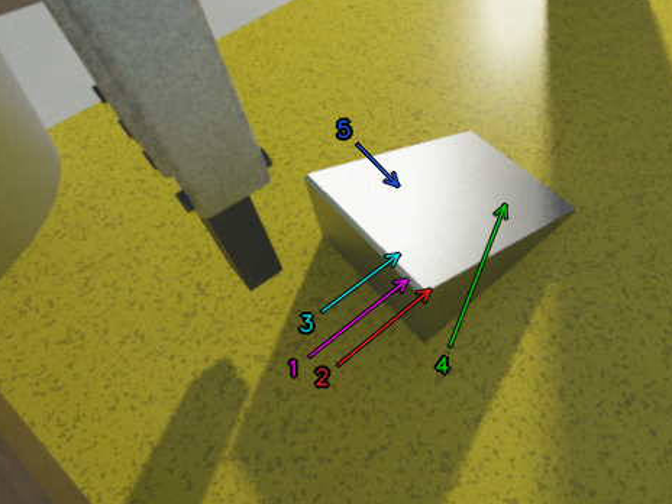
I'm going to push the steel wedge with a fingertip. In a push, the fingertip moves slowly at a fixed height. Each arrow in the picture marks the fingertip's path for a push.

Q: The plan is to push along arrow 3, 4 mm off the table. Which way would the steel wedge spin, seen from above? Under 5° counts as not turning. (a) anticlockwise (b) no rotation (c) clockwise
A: b
